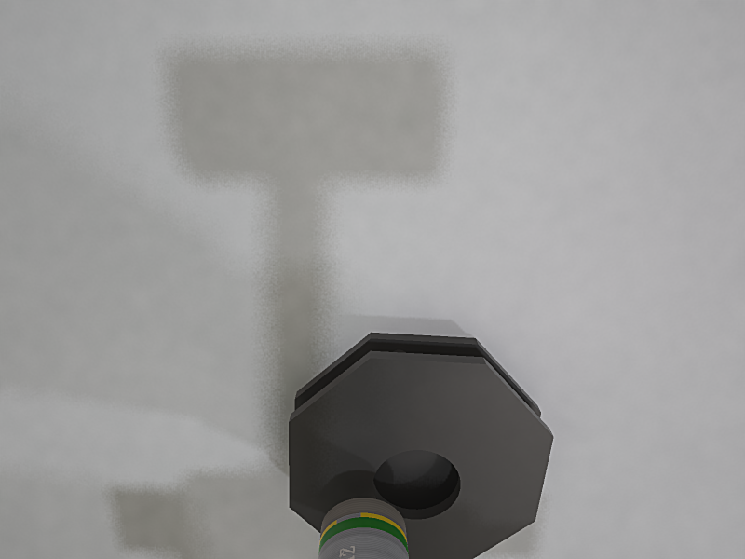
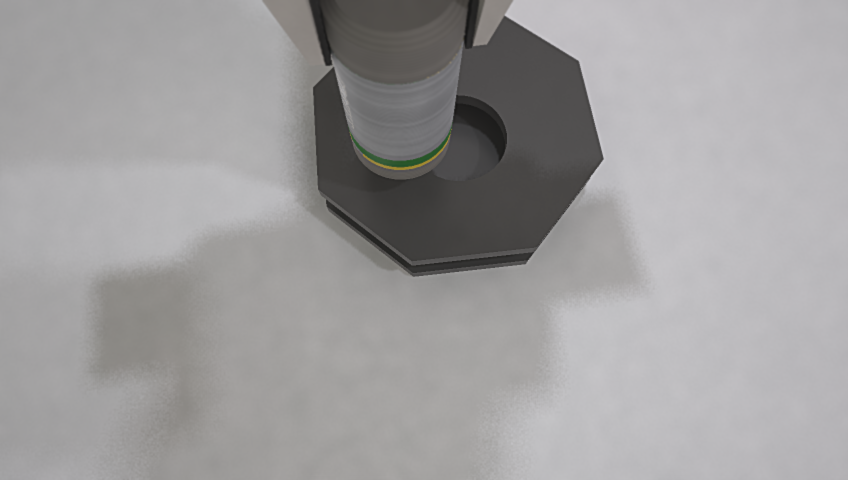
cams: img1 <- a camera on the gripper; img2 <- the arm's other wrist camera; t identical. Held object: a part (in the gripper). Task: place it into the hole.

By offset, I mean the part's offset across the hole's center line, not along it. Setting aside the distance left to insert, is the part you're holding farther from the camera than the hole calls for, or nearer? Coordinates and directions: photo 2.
Nearer
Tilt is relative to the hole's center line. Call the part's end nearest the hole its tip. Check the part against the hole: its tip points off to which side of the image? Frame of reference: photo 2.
Left
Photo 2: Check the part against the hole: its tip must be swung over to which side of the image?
Right
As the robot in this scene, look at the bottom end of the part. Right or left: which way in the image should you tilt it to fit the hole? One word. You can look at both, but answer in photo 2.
right
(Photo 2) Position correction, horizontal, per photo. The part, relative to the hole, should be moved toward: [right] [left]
Right
